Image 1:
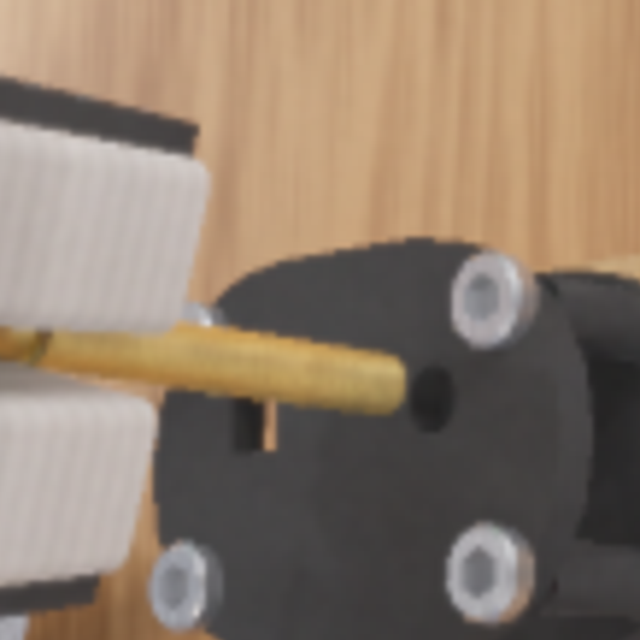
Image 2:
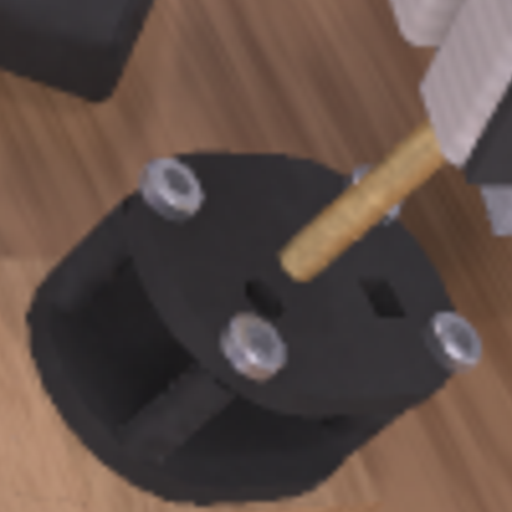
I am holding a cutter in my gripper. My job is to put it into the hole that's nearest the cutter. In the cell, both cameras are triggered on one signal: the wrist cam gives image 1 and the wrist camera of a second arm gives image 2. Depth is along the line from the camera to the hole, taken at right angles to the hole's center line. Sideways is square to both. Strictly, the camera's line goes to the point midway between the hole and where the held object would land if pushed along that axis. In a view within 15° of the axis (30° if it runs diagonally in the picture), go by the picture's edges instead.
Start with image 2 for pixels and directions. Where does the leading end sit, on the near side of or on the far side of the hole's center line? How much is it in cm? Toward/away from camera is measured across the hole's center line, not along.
near side, 0.15 cm
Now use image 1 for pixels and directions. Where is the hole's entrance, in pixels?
(431, 399)
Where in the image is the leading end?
(388, 385)
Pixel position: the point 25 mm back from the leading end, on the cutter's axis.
(79, 339)
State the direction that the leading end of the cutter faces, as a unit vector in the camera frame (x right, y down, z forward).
[0.63, 0.10, 0.77]
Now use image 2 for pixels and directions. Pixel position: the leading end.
(293, 266)
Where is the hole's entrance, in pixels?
(264, 298)
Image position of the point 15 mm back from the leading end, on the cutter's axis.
(404, 168)
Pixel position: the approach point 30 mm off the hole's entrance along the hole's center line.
(487, 99)
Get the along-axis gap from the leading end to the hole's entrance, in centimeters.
0.55 cm
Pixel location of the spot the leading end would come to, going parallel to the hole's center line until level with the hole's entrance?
(255, 300)
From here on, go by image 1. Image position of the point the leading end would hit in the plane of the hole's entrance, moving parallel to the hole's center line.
(447, 394)
